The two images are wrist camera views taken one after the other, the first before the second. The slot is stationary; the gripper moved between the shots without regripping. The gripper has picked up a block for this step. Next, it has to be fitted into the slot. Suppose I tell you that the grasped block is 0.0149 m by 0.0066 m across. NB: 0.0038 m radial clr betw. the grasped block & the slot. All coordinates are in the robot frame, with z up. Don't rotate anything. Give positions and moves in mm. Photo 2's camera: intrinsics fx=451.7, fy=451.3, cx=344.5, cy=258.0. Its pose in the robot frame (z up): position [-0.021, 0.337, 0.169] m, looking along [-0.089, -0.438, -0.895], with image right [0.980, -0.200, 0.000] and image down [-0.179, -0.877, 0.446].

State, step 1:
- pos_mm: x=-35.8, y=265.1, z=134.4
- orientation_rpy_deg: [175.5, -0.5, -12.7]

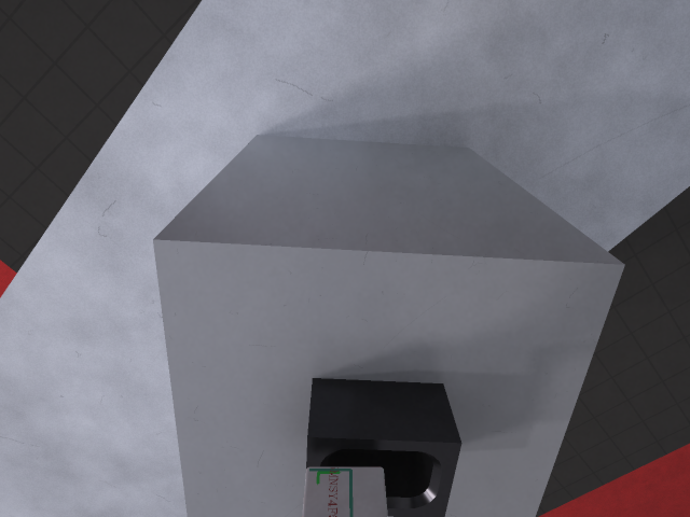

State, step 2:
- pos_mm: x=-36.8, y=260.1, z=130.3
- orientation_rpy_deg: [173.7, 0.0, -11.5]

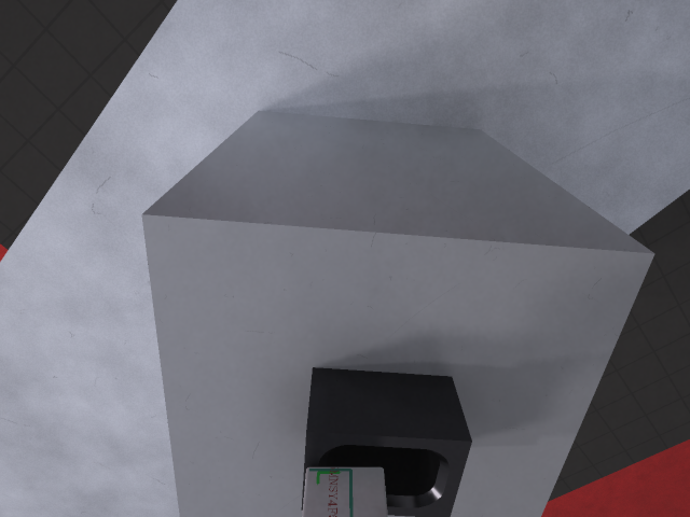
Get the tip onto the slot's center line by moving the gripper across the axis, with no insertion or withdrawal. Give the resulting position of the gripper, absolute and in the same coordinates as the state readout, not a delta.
x=-29.7, y=258.0, z=130.3

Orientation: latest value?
[173.7, 0.0, -11.5]

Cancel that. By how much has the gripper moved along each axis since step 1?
x=-1.0, y=-5.0, z=-4.1
